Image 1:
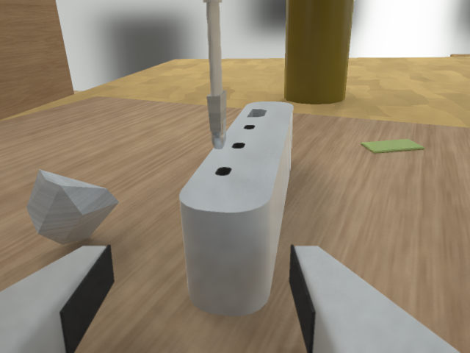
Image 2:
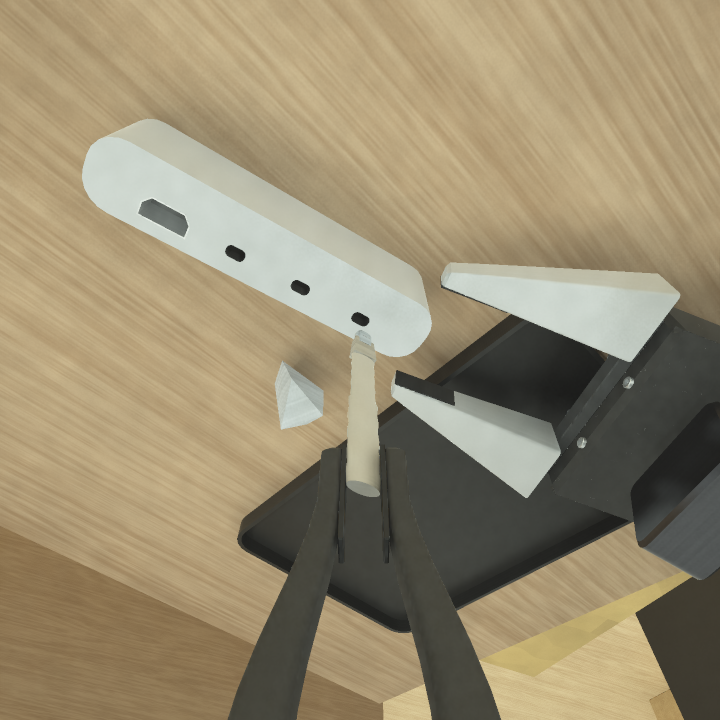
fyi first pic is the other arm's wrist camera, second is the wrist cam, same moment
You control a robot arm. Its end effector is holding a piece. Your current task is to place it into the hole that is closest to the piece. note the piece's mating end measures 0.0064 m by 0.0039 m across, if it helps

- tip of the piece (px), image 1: (219, 146)
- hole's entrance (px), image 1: (223, 171)
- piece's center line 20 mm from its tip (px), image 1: (216, 81)
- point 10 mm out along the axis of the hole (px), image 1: (222, 142)
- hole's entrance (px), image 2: (360, 319)
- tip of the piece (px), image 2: (362, 334)
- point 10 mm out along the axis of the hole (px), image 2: (360, 332)
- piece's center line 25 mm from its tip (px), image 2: (363, 373)
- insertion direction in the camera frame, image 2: [0.00, -0.56, 0.83]
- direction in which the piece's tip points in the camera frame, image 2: [0.00, -0.56, 0.83]
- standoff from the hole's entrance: 8.8 mm
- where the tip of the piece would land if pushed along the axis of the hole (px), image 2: (362, 322)
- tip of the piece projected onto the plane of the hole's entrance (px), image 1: (220, 172)

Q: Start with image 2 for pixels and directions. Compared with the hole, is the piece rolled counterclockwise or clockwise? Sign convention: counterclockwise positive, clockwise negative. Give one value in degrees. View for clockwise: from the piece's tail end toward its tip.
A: 1

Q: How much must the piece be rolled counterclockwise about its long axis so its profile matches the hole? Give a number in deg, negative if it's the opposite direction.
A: -1

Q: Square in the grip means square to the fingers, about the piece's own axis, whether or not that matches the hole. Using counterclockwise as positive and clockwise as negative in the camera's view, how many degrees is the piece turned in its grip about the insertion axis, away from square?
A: -31°

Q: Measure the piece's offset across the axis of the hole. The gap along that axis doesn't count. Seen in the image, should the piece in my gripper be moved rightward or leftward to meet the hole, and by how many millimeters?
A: Leftward, 0.9 mm

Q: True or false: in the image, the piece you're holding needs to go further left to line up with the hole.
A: True

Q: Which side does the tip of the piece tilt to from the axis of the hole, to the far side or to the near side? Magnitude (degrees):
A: 0°

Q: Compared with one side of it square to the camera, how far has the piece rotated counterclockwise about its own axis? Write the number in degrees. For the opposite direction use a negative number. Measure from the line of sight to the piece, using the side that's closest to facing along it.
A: -31

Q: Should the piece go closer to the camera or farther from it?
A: Closer

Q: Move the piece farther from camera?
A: No

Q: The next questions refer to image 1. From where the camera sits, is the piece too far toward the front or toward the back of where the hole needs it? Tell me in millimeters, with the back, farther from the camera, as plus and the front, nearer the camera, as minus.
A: -1.3 mm

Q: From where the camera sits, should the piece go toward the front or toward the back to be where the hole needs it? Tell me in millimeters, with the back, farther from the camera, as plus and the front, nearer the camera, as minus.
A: +1.3 mm
